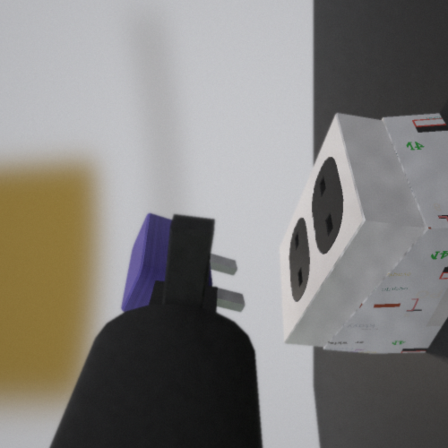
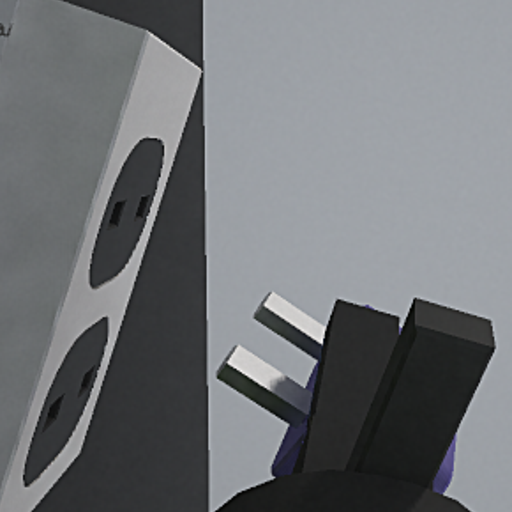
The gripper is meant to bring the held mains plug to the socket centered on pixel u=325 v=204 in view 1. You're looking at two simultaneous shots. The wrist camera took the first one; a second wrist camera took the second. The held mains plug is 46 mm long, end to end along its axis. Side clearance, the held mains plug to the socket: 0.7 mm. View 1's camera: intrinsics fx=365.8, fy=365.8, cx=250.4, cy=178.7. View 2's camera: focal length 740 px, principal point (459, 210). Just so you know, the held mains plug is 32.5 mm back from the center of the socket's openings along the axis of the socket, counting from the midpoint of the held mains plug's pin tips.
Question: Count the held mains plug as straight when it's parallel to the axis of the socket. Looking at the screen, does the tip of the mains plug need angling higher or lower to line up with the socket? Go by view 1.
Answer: Higher
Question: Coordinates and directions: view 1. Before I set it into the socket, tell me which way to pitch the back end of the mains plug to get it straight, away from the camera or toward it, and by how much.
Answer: Away from the camera by 15°
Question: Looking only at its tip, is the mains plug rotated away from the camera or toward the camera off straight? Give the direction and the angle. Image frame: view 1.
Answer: Away from the camera, 15°
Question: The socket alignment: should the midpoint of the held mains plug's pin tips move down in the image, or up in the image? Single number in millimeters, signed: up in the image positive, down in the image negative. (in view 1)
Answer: 38.9
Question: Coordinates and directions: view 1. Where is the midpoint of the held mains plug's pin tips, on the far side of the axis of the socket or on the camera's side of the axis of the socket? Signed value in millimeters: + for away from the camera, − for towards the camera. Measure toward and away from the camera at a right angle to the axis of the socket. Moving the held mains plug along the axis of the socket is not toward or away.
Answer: 10.5
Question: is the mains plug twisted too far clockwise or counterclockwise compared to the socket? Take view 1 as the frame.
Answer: counterclockwise
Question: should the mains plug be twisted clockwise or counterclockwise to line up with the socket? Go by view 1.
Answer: clockwise
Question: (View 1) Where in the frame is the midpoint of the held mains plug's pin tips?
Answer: (238, 284)
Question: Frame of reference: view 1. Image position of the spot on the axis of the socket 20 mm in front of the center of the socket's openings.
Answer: (281, 198)
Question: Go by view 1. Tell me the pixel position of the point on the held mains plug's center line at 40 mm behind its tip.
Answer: (149, 260)
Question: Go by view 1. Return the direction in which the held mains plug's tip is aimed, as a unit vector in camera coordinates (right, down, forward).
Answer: [0.88, 0.33, 0.34]
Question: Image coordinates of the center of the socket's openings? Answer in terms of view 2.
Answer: (70, 396)
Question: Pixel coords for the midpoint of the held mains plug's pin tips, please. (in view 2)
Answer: (244, 329)
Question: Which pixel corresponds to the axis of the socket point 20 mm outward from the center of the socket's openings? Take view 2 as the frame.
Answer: (160, 418)
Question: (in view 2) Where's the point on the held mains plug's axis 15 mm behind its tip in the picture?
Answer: (306, 370)
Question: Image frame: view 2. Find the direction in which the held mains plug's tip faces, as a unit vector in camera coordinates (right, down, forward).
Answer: [-0.79, -0.58, -0.17]
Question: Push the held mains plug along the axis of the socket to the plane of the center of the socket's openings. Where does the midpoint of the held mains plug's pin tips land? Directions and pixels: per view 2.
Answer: (75, 283)
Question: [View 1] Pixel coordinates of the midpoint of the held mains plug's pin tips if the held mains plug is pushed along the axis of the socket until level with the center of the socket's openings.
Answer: (310, 292)
